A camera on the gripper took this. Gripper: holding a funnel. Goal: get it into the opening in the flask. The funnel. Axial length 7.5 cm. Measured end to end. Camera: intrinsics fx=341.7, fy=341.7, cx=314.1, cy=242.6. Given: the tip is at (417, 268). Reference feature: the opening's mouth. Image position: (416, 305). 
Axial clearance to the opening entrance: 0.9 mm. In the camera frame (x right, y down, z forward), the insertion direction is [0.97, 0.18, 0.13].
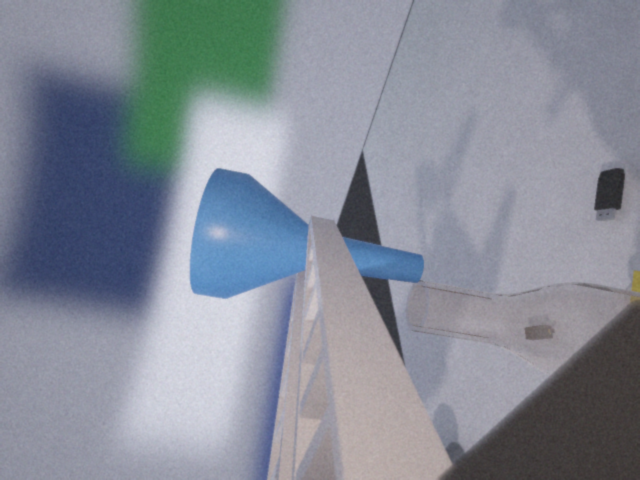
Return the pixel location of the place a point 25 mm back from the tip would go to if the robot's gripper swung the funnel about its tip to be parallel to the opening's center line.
(351, 256)

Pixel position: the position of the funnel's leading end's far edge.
(411, 268)

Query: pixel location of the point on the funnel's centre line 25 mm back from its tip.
(350, 256)

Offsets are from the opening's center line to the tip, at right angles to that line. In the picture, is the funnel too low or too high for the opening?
It's too high in the picture.

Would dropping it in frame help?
Yes

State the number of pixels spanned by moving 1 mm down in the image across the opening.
2.8

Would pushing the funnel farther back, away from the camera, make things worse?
Yes

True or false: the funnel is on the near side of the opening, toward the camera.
False

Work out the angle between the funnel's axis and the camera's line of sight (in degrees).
67

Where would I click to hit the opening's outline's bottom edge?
(413, 325)

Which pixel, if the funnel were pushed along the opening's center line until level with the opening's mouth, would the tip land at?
(419, 269)

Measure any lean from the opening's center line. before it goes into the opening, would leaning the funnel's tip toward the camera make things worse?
yes

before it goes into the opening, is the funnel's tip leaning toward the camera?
yes

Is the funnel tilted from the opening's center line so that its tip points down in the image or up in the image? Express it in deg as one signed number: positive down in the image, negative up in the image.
0

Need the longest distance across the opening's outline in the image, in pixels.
41

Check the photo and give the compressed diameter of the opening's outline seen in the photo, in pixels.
18
